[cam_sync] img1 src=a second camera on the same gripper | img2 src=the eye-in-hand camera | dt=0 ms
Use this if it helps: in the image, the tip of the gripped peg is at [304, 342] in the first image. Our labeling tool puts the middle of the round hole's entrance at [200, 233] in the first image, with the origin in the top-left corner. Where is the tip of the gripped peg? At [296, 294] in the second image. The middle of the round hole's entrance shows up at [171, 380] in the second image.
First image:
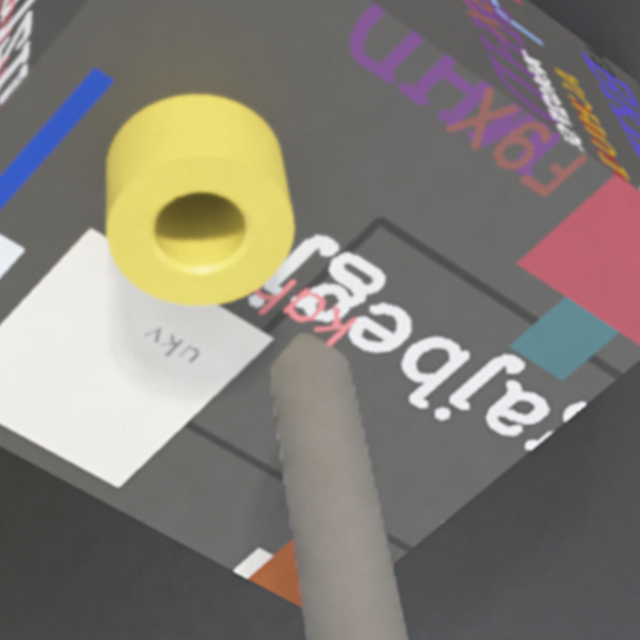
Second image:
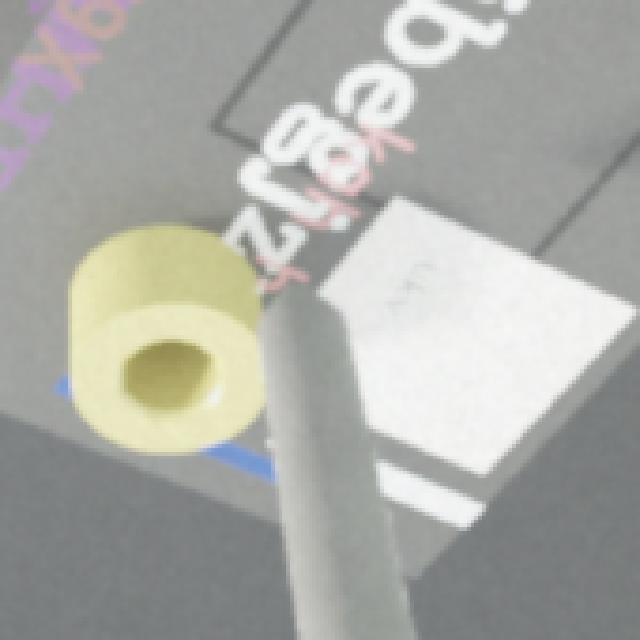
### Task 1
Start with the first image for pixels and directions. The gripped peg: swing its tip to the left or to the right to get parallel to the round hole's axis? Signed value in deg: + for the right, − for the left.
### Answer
0
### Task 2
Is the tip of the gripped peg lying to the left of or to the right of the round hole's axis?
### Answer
Right
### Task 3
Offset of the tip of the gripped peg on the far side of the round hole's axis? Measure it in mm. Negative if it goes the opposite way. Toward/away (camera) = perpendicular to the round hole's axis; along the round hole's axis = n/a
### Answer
12.2
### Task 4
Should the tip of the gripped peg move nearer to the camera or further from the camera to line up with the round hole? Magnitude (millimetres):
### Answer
12.2 mm nearer
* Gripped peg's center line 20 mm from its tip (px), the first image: [334, 512]
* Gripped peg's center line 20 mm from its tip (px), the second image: [331, 490]
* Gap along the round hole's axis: 2.0 mm
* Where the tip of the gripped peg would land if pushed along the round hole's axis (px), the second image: [293, 277]
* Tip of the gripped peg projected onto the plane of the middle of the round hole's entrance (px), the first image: [301, 327]
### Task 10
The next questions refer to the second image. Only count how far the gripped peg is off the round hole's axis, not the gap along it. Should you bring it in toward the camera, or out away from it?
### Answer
Out away from it
